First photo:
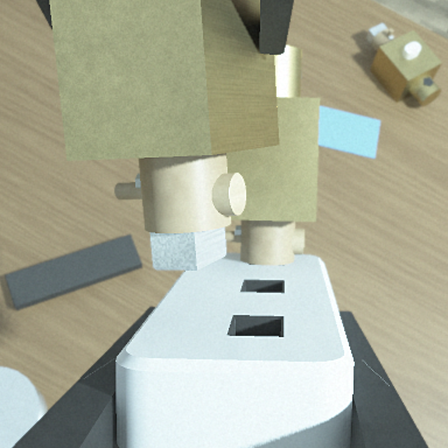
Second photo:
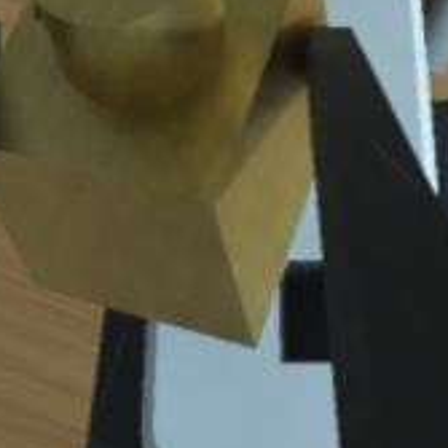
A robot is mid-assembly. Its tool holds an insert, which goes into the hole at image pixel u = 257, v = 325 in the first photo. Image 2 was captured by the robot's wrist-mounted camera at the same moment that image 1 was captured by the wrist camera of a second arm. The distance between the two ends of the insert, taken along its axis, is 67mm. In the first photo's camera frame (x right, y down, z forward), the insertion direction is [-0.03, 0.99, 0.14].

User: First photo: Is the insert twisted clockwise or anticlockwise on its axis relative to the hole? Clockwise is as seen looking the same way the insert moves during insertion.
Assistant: clockwise
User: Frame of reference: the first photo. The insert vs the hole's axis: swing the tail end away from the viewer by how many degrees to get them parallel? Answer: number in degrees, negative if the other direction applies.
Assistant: +1.1
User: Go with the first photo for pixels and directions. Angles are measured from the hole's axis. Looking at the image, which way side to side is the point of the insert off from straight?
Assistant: Right
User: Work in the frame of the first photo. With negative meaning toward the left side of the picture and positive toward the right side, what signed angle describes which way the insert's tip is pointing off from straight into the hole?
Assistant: +4.7°
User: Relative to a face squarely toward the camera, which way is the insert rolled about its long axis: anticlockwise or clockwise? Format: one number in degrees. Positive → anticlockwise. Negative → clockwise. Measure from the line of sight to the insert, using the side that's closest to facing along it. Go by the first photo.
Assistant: -27.5
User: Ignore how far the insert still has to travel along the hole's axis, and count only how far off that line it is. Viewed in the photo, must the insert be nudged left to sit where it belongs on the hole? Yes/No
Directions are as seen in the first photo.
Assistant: No
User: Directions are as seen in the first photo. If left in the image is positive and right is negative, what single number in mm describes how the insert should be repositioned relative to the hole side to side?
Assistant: -12.5 mm
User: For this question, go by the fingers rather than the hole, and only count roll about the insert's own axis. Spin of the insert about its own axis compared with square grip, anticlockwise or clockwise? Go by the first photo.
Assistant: clockwise
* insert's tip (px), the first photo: (191, 262)
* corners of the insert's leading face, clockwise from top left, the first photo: (155, 269), (186, 256), (224, 256), (196, 270)
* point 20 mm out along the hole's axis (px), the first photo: (259, 221)
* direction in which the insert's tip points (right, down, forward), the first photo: [0.05, 0.98, 0.17]
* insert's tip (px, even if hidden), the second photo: (217, 271)
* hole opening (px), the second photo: (318, 310)
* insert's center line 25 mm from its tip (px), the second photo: (186, 173)
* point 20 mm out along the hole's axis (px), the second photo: (316, 236)
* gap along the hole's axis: 11.9 mm
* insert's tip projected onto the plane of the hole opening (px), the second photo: (223, 313)
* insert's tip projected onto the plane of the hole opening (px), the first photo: (191, 324)
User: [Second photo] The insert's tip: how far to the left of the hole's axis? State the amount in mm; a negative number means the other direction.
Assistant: +12.6
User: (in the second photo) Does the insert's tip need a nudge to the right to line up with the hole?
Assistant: yes
